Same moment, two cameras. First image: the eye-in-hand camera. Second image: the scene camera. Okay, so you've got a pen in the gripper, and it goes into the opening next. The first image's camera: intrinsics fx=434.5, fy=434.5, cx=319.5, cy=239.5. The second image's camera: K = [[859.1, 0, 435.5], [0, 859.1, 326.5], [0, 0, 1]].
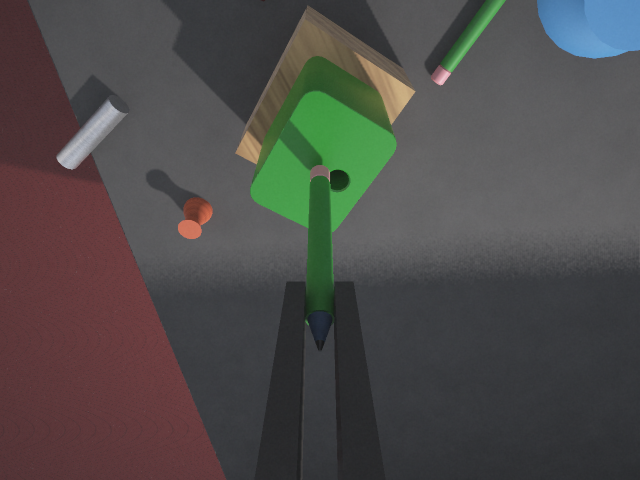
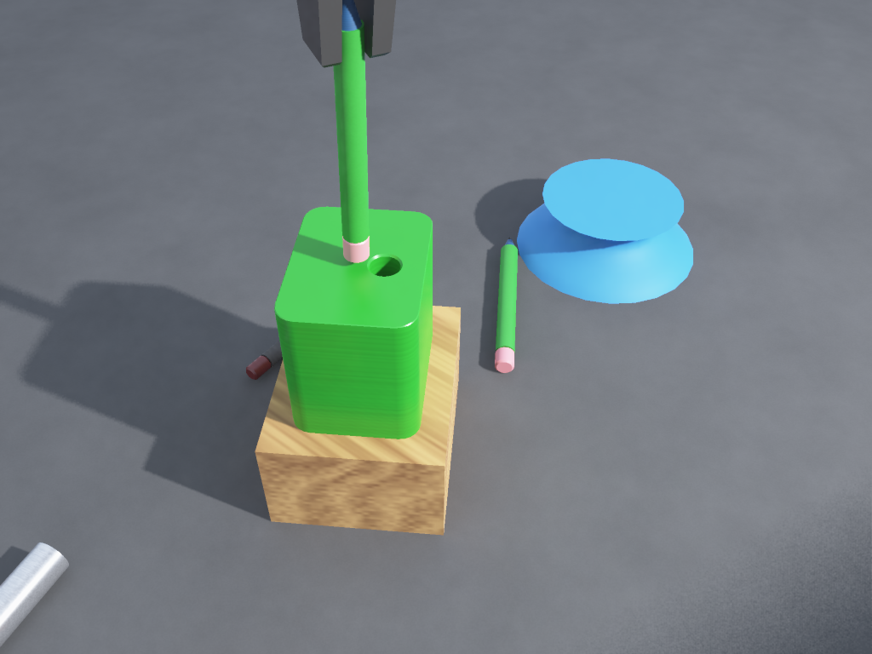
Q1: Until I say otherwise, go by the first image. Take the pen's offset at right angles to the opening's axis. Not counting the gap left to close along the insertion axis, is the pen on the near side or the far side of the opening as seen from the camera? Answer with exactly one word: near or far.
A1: near
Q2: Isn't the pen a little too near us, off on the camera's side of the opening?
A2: Yes
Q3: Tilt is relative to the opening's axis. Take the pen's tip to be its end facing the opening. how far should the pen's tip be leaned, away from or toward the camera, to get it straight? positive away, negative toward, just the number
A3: +4°
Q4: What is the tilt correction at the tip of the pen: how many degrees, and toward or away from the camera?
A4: 4° away from the camera
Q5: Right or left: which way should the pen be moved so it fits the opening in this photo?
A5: right
